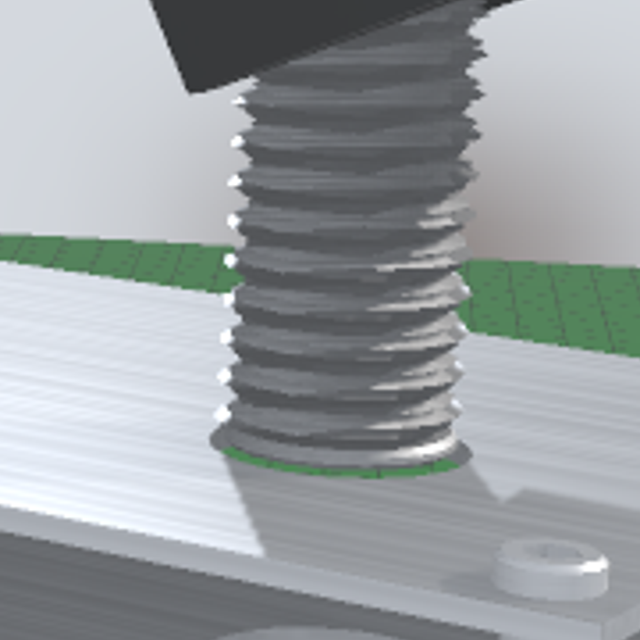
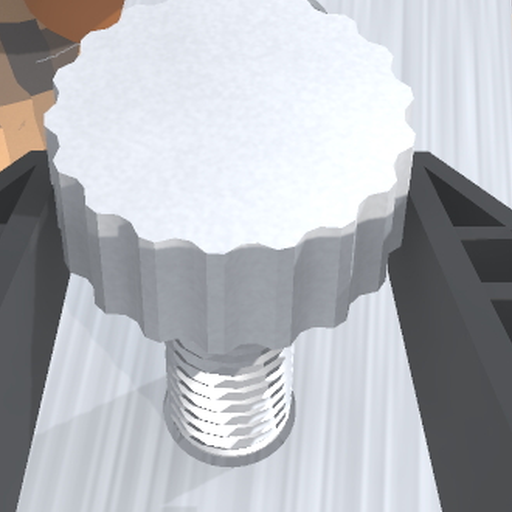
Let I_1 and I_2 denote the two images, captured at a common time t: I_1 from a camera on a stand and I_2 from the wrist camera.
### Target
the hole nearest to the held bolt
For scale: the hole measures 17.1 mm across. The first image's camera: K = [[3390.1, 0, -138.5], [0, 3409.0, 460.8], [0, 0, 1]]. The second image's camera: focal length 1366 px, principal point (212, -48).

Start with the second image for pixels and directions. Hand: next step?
It's lined up and straight, so slide it straight in.
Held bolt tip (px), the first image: (337, 443)
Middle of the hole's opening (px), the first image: (340, 445)
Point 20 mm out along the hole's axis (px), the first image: (358, 139)
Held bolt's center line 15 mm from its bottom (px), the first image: (351, 214)
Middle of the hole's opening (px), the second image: (229, 406)
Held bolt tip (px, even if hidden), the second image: (229, 404)
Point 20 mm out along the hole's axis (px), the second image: (229, 310)
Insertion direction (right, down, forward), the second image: [0.01, 0.78, 0.63]
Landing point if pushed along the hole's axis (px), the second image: (229, 405)
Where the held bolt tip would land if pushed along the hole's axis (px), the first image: (337, 445)
